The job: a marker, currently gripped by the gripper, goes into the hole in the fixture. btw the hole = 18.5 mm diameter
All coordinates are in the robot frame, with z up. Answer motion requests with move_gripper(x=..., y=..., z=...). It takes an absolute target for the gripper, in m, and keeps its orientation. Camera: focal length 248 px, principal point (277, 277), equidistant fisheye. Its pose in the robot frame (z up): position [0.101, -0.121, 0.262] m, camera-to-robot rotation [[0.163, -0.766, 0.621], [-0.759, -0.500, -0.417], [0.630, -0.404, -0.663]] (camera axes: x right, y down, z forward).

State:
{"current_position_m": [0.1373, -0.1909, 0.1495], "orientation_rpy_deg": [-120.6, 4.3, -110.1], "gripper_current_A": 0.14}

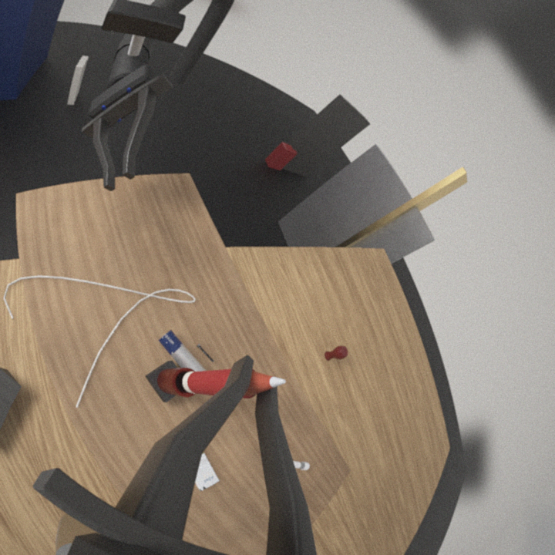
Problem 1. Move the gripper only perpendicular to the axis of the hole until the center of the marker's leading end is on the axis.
move_gripper(x=0.1370, y=-0.1908, z=0.1495)
